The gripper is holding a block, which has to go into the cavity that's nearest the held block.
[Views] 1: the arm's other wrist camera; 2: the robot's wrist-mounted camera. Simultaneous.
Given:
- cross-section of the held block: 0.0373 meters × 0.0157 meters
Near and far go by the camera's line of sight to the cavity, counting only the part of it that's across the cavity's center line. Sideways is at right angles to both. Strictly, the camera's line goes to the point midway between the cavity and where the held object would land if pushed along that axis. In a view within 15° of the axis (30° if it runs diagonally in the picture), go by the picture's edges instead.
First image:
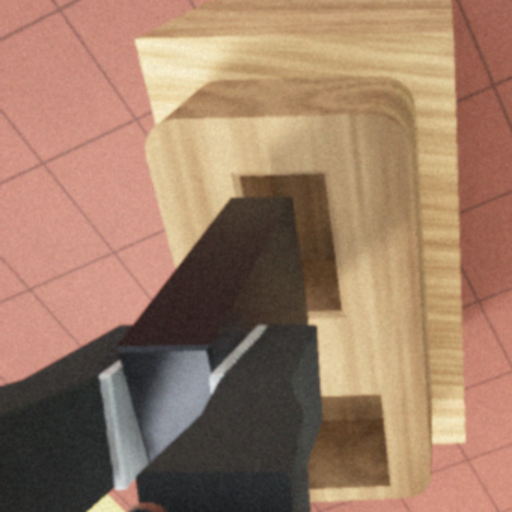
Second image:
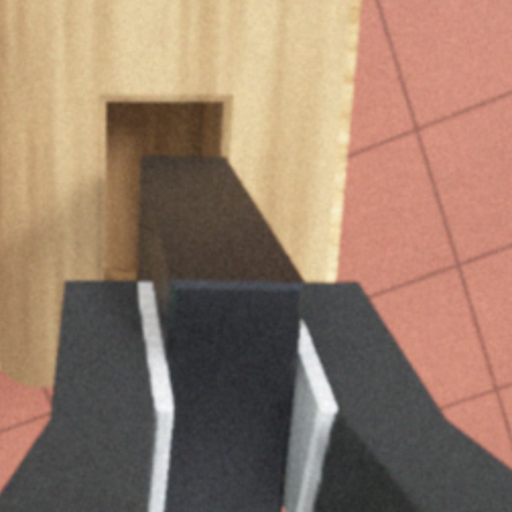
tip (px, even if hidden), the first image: [272, 261]
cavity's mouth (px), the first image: [292, 249]
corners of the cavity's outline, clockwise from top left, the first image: [237, 177], [323, 175], [341, 313], [264, 316]
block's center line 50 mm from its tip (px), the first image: [217, 369]
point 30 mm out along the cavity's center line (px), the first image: [270, 304]
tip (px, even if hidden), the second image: [177, 250]
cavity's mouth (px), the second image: [161, 213]
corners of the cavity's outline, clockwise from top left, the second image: [106, 102], [224, 102], [214, 317], [103, 316]
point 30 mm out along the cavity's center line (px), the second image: [173, 252]
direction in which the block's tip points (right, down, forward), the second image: [0.04, -0.34, 0.94]
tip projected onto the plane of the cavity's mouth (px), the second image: [172, 232]
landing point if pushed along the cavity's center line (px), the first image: [282, 237]
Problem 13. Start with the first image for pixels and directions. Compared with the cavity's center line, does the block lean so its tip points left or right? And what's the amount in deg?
right, 1°
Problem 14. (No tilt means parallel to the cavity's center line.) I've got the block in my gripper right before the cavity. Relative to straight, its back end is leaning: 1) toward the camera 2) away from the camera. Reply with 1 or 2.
1
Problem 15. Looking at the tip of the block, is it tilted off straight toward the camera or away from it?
Away
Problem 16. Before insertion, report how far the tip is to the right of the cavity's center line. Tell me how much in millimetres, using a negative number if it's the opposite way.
-3.8
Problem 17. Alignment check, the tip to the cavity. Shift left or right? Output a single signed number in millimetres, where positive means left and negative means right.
-3.8
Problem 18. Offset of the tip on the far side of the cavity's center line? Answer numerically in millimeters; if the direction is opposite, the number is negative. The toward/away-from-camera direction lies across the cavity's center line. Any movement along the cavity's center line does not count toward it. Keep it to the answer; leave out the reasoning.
-2.5
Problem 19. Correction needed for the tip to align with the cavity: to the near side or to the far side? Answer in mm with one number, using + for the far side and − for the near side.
2.5
